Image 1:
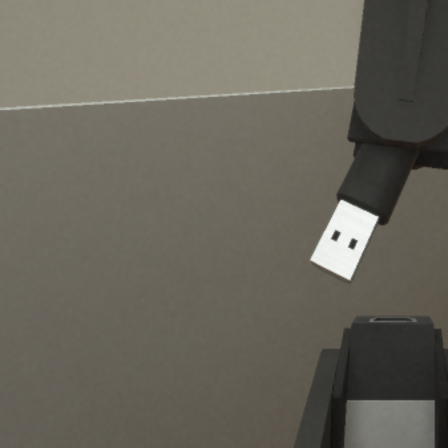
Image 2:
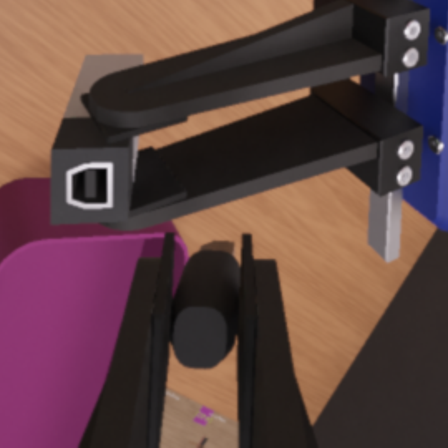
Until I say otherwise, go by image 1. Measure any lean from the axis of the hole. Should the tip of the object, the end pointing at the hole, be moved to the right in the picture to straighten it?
Yes

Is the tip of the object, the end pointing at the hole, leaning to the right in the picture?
No

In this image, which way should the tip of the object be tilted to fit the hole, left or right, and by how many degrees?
Right, 23 degrees

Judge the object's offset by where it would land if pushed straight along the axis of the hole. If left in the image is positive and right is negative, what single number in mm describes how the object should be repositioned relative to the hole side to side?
-13 mm

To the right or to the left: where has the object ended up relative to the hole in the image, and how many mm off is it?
To the left, 13 mm

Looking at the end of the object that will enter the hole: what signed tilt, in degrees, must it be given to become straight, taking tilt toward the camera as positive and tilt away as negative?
-7°

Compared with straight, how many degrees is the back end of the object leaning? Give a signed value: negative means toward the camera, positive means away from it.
+7°

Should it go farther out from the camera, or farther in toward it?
Farther out from the camera, 27 mm.
